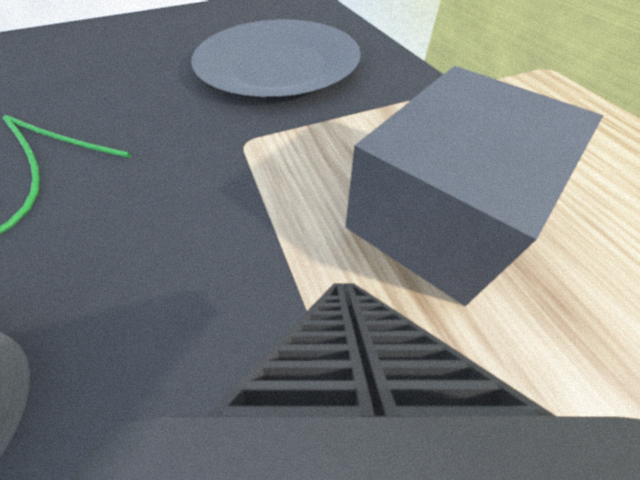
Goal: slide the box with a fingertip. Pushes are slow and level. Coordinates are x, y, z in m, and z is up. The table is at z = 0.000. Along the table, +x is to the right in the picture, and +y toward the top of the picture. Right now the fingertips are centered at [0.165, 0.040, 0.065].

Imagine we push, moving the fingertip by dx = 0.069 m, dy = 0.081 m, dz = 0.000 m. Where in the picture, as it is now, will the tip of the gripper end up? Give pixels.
[451, 172]

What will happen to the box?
It slides along with almost no turn.
